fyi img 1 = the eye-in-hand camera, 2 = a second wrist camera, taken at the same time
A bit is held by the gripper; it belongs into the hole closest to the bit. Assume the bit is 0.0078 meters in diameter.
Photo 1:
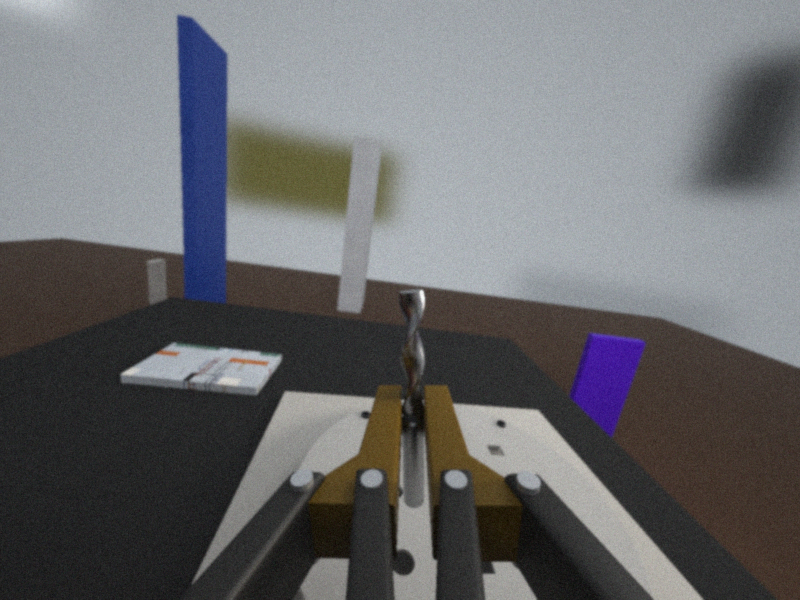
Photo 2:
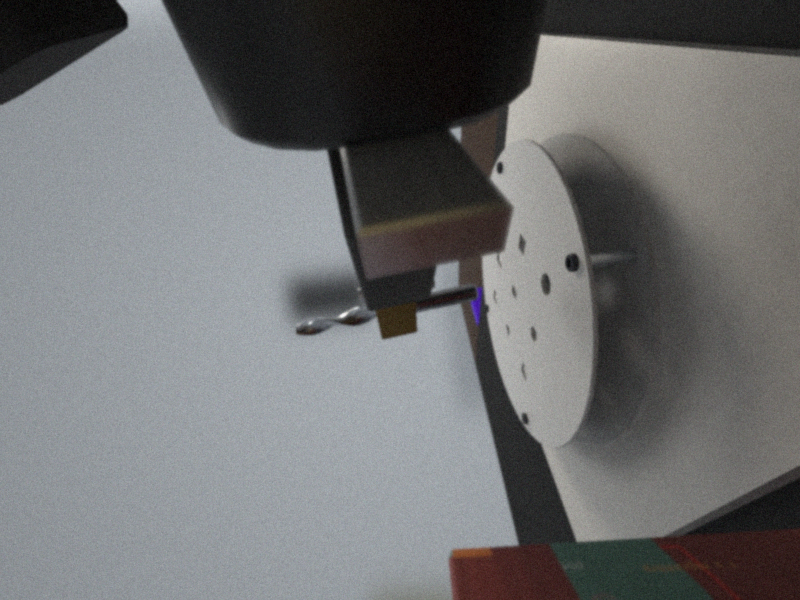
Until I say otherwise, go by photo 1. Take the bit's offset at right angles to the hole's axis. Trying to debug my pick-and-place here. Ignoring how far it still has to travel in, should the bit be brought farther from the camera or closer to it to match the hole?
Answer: Farther
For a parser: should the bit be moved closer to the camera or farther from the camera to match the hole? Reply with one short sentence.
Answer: It should be moved farther from the camera.
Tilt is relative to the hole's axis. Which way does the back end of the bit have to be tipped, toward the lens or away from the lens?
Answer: Away from the lens
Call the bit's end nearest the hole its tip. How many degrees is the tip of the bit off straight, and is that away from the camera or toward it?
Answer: 3.6°, away from the camera
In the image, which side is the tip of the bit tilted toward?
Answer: Right
